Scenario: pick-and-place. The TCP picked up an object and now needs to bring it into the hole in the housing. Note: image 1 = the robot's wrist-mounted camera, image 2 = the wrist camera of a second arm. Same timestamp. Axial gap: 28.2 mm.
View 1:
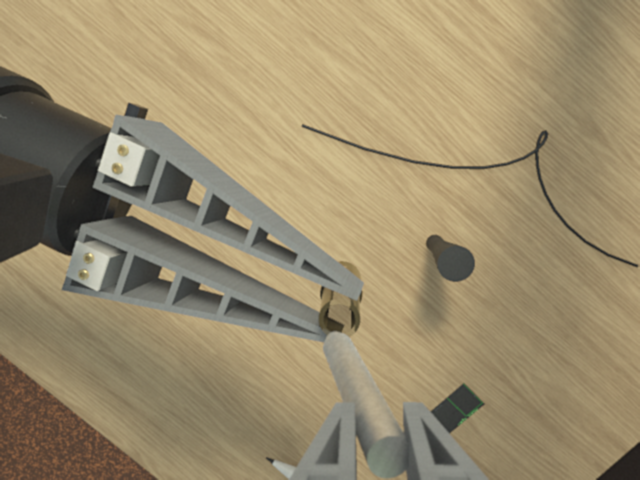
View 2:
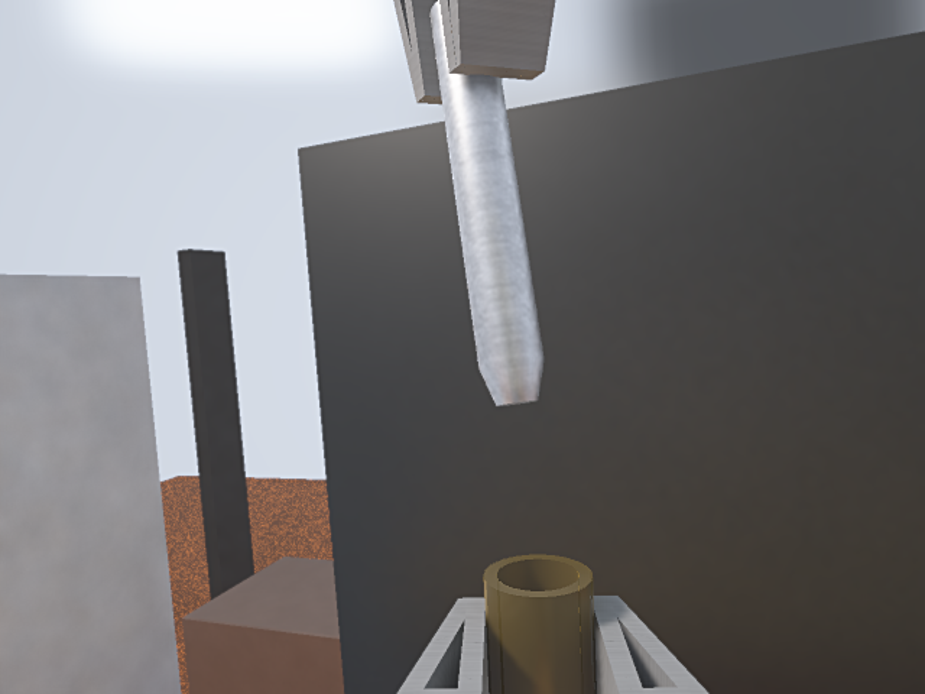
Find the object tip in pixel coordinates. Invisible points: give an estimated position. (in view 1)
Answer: (334, 340)
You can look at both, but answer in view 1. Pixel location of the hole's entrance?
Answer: (339, 319)
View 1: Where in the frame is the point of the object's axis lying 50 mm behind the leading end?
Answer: (370, 415)
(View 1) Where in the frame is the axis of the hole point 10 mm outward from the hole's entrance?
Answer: (338, 328)
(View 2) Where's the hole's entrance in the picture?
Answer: (537, 574)
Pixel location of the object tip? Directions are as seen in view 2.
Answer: (517, 403)
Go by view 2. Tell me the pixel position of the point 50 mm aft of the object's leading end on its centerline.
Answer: (473, 104)
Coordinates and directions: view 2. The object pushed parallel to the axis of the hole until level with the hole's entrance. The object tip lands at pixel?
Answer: (524, 579)
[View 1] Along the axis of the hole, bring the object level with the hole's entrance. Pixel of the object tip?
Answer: (337, 312)
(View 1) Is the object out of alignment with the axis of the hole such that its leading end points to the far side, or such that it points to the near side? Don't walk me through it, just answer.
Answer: Far side
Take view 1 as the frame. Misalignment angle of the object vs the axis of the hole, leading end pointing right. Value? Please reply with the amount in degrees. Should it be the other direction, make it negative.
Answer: -12
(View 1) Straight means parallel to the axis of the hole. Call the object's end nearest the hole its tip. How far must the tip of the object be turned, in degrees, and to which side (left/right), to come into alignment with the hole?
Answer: 12 degrees, right
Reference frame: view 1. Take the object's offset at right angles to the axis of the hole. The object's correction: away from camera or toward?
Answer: Away from the camera.
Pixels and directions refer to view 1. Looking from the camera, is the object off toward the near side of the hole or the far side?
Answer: Near side
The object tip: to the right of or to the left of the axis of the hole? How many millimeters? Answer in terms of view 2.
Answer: Left, 2.2 mm
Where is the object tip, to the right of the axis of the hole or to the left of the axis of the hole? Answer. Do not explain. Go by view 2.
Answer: Left
